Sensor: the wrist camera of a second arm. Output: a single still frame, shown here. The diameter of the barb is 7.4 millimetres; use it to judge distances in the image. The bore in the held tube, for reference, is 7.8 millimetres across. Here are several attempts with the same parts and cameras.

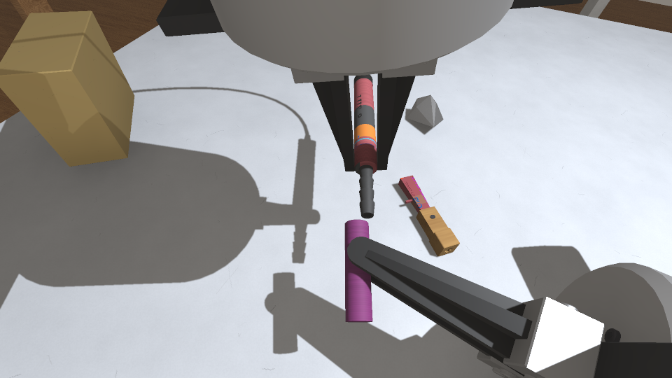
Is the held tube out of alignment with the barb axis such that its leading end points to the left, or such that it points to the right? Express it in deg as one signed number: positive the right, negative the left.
-1
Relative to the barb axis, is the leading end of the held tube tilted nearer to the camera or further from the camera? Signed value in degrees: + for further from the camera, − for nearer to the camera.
-9
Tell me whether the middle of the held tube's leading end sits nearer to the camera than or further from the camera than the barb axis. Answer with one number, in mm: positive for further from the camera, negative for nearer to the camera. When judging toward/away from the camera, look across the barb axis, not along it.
-4.5
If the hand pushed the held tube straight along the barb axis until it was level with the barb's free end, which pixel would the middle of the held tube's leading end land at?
[356, 210]

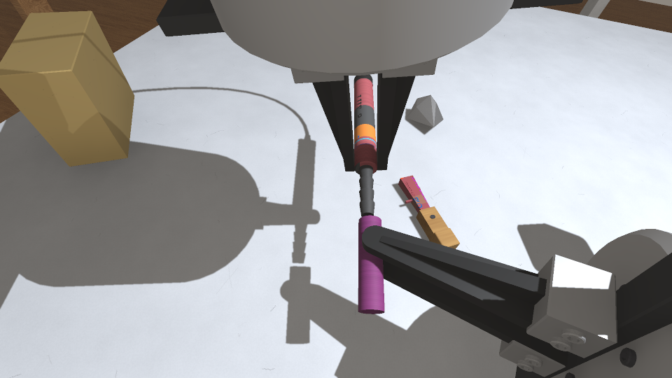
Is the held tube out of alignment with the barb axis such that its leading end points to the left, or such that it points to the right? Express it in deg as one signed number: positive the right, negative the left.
1
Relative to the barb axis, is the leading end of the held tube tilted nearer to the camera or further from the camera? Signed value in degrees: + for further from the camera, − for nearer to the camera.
-4
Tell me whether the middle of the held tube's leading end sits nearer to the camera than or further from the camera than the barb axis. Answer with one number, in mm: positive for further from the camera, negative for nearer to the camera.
0.7
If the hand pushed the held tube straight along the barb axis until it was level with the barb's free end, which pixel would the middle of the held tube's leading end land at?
[369, 216]

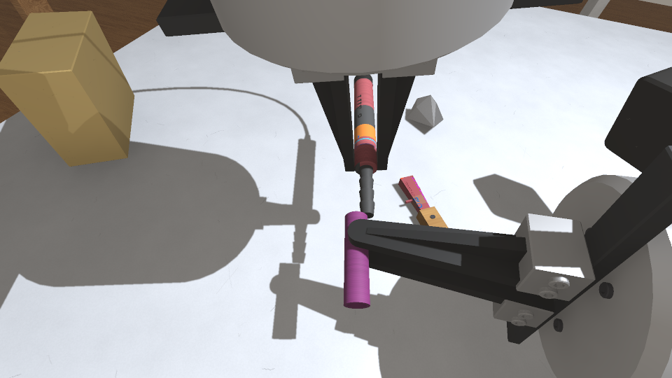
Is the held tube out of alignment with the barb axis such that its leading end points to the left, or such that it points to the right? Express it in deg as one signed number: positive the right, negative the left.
0
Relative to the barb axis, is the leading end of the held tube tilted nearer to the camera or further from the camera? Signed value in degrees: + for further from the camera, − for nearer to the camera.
-1
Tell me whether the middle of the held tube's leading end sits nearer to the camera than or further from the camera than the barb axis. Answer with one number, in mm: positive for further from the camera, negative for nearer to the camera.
0.3
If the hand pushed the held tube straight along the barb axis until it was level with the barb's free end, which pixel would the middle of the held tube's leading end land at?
[356, 216]

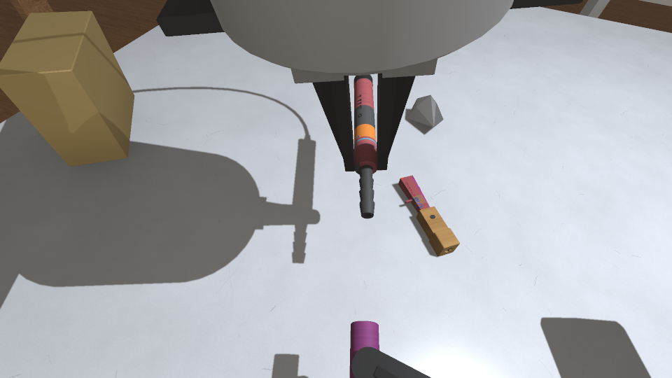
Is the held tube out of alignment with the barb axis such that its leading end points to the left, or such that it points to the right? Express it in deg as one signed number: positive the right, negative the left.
1
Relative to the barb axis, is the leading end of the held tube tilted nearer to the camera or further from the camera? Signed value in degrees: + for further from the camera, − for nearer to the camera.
1
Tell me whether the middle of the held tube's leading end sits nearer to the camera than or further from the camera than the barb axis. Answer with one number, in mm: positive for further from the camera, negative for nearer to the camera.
0.2
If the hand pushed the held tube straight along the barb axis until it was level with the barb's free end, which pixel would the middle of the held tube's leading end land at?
[362, 215]

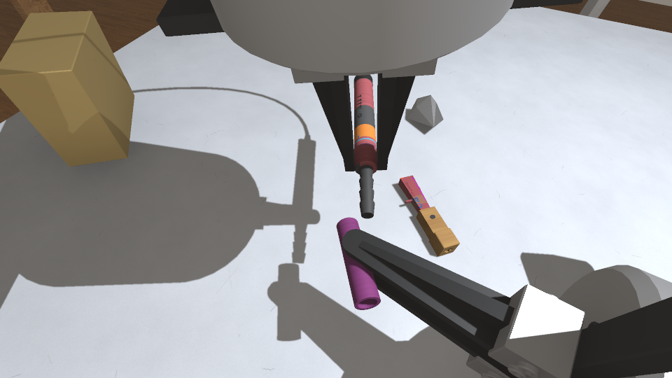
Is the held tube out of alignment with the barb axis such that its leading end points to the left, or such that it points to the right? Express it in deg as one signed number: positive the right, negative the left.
-12
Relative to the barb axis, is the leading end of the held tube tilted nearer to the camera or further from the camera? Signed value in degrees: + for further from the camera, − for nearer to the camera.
10
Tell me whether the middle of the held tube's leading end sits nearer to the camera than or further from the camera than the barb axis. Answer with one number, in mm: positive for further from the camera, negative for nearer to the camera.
5.5
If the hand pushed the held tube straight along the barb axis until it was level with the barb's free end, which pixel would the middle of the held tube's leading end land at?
[347, 221]
